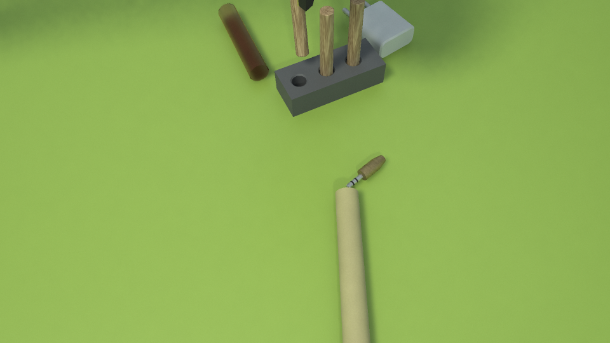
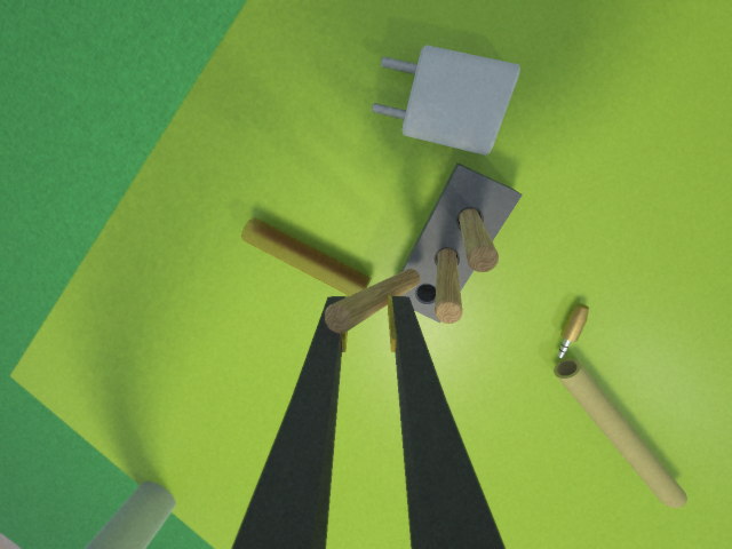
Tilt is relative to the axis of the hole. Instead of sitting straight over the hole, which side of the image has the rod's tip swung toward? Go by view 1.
Right
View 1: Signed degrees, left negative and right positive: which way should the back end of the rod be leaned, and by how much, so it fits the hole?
+3°
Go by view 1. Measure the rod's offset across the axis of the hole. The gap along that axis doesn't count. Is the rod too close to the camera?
No.
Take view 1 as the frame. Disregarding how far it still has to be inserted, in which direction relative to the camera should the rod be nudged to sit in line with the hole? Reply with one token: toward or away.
toward
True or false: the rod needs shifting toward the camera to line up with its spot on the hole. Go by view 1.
True
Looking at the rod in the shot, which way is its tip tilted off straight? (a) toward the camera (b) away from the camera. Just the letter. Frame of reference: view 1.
a
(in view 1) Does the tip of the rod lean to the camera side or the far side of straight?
It leans to the camera side, by 18°.
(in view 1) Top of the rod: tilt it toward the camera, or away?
Toward
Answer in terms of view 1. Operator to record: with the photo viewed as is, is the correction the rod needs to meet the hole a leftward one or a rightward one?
Leftward
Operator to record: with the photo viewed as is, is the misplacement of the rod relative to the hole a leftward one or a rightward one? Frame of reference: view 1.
Rightward
